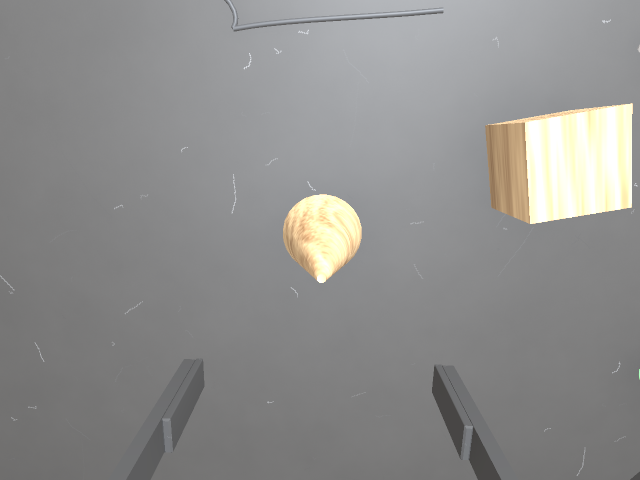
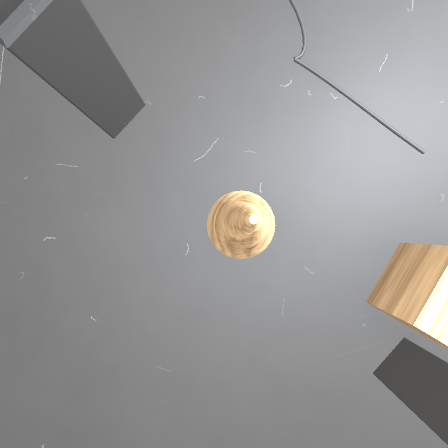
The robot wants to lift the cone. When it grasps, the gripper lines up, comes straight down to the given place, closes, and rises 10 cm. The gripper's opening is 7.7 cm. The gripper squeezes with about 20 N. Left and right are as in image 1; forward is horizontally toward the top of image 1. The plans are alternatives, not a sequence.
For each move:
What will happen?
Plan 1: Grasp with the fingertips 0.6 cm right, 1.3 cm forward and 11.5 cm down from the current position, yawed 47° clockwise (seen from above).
It's held firmly, and lifts cleanly.
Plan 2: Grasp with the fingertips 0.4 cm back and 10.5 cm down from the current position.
It slips out as the fingers close.
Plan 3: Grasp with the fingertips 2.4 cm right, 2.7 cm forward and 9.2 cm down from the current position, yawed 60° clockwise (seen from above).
The fingers miss it, and close on air.
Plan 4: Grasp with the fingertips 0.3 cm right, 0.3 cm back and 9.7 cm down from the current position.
It slips out as the fingers close.
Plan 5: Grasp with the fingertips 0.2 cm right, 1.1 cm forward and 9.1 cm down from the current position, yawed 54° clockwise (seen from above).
It's held firmly, and lifts cleanly.
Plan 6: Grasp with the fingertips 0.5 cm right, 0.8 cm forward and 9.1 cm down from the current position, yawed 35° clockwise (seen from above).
It's held firmly, and lifts cleanly.
